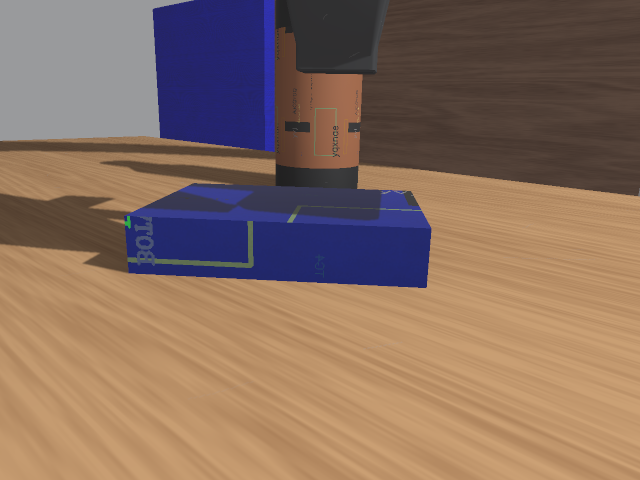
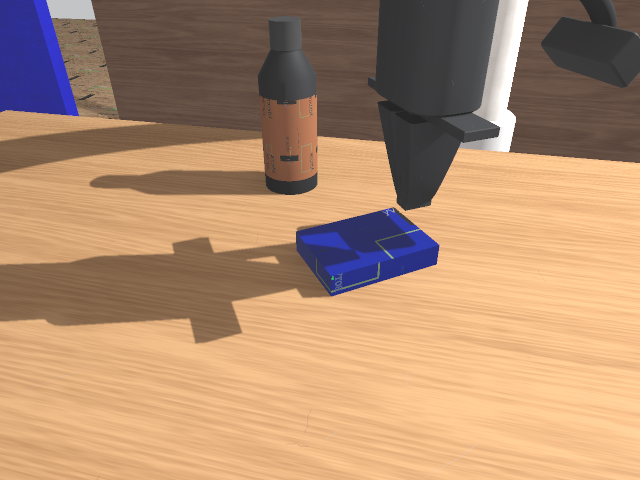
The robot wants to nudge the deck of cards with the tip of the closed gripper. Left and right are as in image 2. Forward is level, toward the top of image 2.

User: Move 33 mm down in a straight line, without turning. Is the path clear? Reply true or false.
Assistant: true
